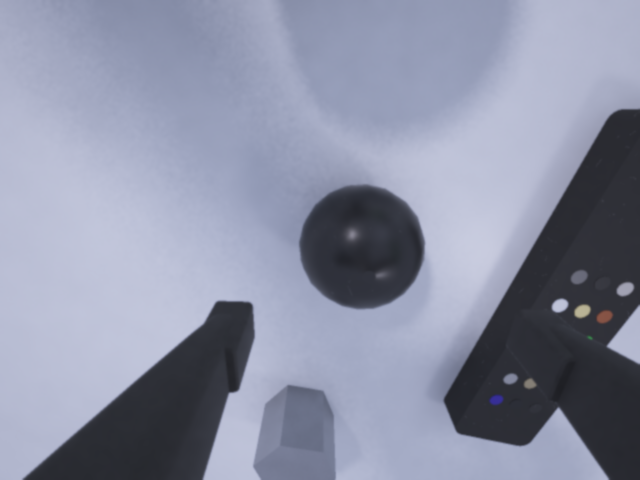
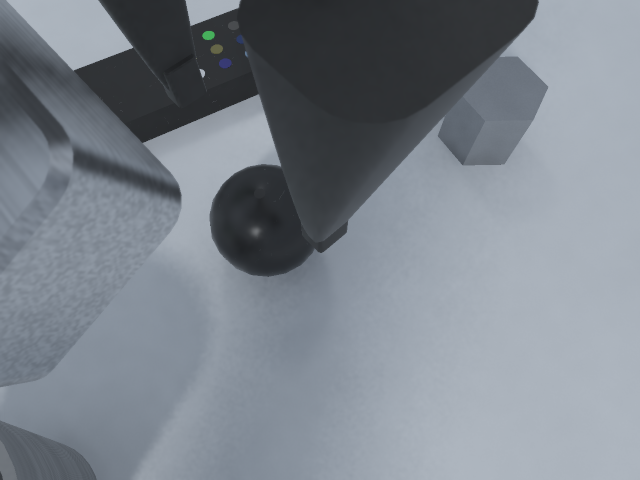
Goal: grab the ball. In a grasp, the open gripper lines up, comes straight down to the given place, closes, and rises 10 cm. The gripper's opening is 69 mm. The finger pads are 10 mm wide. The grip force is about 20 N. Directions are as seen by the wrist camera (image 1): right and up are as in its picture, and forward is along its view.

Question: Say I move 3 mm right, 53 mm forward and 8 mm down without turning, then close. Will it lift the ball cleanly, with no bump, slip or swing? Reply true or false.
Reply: false
